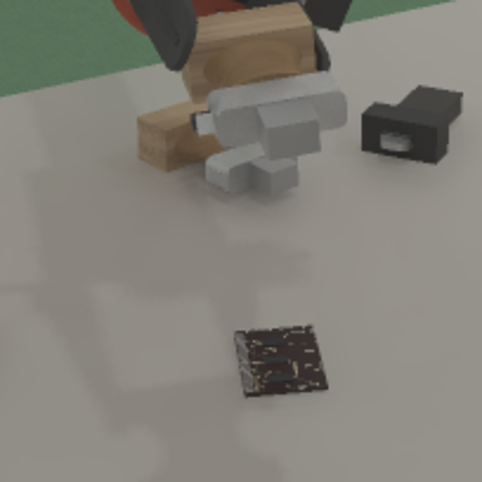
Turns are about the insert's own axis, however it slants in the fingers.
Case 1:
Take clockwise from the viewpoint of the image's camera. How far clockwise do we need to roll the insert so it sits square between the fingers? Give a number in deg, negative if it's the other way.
27
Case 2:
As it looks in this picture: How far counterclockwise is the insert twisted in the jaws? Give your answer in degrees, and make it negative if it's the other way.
27
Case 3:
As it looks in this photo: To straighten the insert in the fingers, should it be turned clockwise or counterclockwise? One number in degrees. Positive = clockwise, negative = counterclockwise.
27
